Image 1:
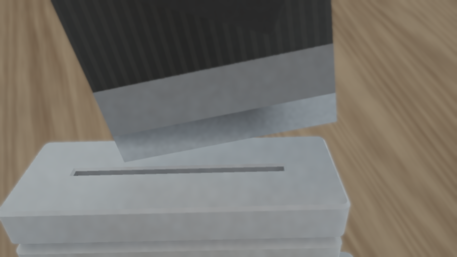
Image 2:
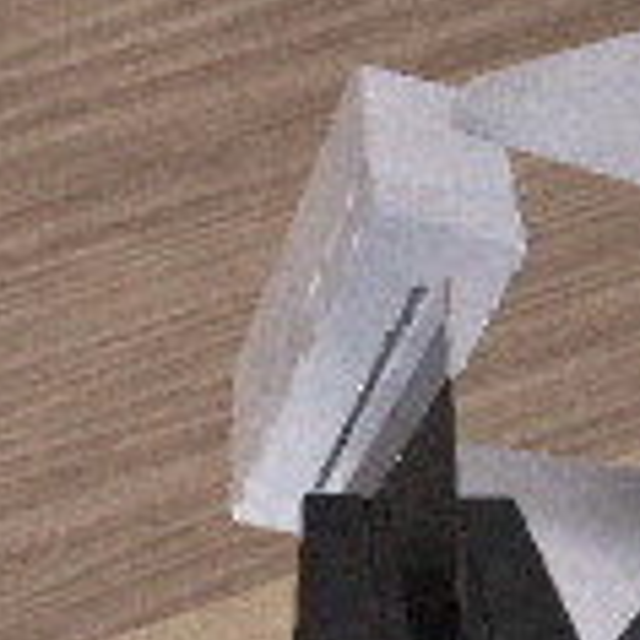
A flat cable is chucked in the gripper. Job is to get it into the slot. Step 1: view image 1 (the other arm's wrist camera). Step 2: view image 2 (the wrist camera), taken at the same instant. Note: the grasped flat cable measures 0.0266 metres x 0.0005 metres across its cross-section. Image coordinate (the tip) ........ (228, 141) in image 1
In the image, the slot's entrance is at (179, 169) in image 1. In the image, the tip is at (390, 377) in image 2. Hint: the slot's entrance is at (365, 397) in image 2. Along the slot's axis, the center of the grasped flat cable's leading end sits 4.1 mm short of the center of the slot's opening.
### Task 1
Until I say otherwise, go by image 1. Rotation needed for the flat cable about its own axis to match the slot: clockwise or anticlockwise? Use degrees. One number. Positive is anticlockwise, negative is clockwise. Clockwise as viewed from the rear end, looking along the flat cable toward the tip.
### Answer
-2
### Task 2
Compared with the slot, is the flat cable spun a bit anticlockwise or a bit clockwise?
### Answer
anticlockwise
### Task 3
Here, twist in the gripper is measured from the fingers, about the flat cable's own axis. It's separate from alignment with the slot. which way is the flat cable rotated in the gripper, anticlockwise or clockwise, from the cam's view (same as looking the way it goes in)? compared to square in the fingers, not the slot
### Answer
clockwise
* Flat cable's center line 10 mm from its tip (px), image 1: (210, 67)
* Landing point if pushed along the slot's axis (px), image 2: (387, 346)
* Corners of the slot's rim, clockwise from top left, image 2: (414, 287), (425, 290), (322, 493), (313, 491)
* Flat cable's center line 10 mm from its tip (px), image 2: (392, 470)
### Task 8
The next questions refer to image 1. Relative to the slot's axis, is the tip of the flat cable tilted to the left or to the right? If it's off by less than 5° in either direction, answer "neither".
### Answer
Right
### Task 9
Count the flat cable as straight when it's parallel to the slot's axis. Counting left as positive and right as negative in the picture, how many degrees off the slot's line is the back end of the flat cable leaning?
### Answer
10°
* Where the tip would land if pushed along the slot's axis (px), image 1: (229, 166)
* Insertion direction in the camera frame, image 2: [0.03, -0.76, 0.65]
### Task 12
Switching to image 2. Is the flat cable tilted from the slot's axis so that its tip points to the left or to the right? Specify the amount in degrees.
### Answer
Right, 3°
